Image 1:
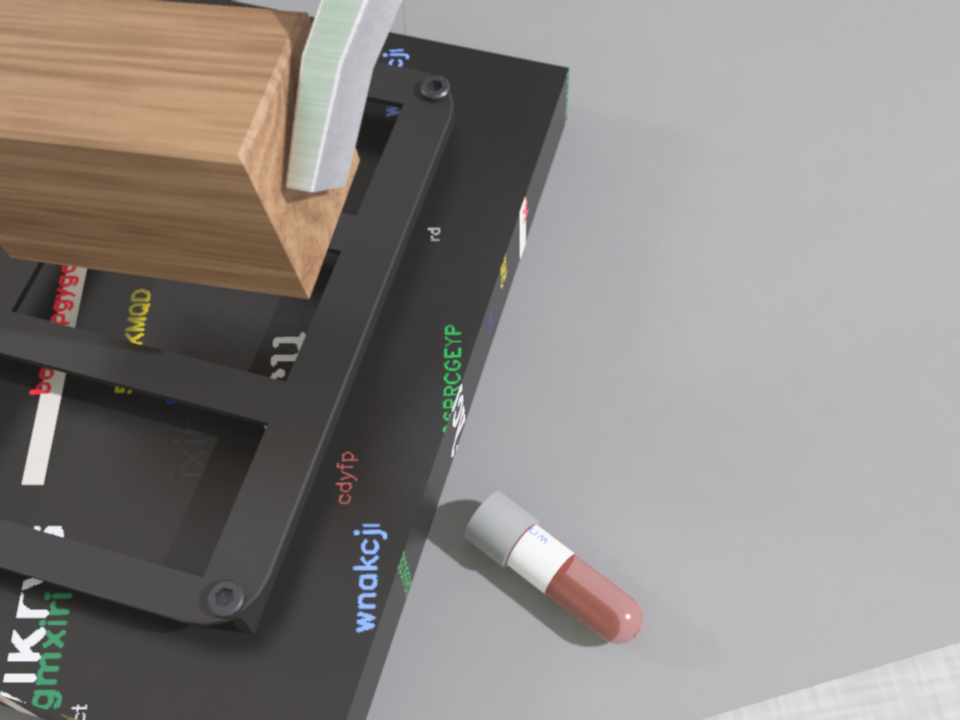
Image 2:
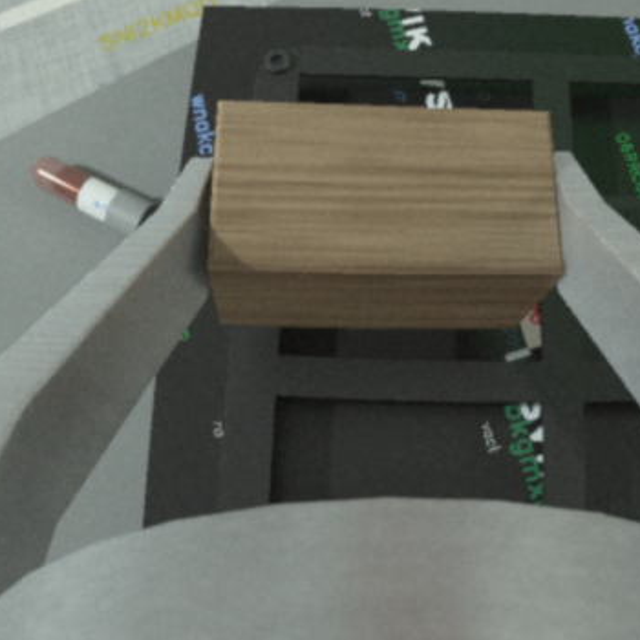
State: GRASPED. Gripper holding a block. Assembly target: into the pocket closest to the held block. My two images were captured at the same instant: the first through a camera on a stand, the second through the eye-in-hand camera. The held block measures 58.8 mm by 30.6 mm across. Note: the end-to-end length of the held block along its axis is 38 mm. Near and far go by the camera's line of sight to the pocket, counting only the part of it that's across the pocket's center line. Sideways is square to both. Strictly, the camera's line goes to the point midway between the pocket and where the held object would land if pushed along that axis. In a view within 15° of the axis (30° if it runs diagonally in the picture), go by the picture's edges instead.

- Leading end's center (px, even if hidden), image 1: [187, 212]
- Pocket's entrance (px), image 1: [177, 280]
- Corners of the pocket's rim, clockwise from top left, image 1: [80, 189], [341, 250], [286, 381], [11, 311]
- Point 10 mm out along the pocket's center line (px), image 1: [164, 253]
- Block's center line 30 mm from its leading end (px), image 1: [121, 99]
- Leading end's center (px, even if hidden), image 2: [368, 256]
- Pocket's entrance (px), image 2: [411, 293]
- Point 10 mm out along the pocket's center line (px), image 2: [413, 280]
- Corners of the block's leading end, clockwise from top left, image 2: [232, 187], [500, 194], [509, 324], [226, 321]
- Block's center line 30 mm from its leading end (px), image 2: [384, 202]
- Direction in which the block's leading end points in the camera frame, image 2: [-0.11, 0.46, 0.88]
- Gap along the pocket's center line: 27 mm
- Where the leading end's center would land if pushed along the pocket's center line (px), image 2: [371, 292]
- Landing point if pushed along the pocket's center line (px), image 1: [220, 290]
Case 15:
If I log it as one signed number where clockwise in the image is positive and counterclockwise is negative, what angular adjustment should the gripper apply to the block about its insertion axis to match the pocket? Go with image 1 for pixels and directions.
3°
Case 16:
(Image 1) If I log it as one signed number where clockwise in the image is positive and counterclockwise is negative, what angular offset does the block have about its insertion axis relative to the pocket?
-3°
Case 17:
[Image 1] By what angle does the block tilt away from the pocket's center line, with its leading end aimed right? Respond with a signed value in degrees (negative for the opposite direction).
5
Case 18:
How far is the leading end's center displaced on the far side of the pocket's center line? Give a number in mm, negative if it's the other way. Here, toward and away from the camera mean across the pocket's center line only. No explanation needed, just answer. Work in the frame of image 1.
-6
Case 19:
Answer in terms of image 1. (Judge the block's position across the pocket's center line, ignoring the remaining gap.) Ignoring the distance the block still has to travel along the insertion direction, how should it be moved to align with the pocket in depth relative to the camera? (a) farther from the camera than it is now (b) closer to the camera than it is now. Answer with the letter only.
a
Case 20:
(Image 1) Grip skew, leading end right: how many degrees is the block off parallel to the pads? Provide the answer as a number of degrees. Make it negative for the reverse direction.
6
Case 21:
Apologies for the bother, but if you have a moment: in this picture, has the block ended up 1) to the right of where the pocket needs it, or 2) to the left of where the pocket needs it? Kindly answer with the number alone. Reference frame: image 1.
1
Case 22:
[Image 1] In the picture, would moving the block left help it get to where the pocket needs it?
Yes
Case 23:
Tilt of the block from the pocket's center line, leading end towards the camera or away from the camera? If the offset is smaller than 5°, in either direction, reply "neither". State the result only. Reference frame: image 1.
neither
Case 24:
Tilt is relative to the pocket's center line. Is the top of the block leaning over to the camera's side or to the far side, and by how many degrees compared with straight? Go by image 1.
To the far side, 4 degrees.
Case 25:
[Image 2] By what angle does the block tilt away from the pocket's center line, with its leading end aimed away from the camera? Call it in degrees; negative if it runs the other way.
-1
